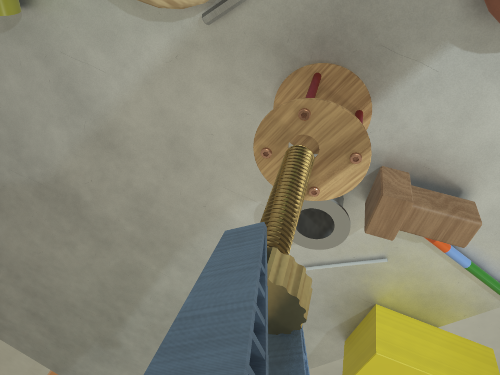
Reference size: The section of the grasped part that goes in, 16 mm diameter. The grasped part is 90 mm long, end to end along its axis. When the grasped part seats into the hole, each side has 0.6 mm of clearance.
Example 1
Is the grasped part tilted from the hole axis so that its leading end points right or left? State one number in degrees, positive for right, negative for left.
0
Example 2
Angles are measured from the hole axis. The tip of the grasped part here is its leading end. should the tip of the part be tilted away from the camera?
yes
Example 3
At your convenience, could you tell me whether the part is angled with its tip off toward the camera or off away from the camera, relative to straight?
Toward
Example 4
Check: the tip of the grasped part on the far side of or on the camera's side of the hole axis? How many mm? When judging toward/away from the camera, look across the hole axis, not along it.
0.4 mm to the far side
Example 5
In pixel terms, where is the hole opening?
(303, 148)
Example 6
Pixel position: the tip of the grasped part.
(299, 156)
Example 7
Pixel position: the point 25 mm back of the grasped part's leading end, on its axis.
(290, 187)
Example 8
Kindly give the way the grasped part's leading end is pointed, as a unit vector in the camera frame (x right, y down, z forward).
[0.28, -0.64, 0.71]
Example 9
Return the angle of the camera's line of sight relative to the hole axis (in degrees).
31
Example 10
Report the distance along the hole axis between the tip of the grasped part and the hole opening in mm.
7.8 mm
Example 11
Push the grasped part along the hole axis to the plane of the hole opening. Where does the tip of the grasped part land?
(302, 149)
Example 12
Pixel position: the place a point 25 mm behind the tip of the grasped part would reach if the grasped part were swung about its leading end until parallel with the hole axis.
(291, 183)
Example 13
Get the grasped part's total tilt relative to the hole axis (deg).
5
